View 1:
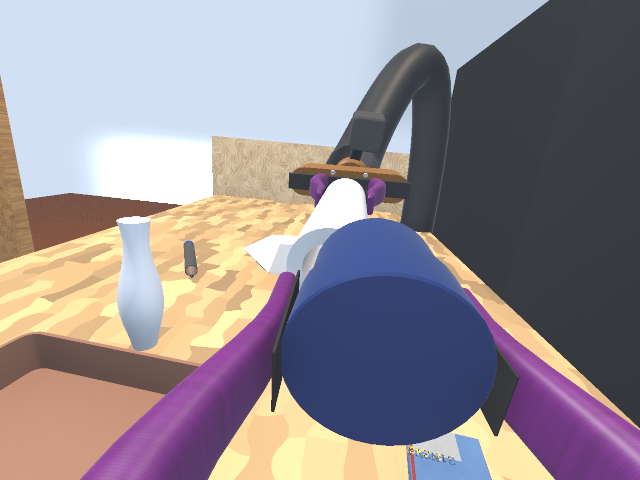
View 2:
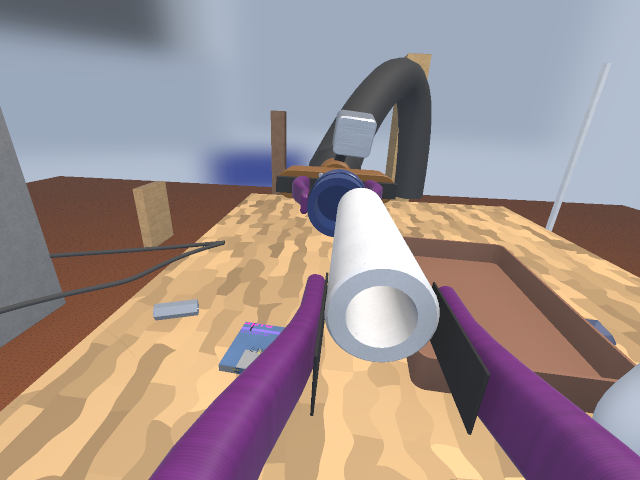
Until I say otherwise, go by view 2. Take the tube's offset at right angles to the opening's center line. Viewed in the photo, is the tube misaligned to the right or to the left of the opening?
Right

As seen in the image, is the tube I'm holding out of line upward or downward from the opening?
downward
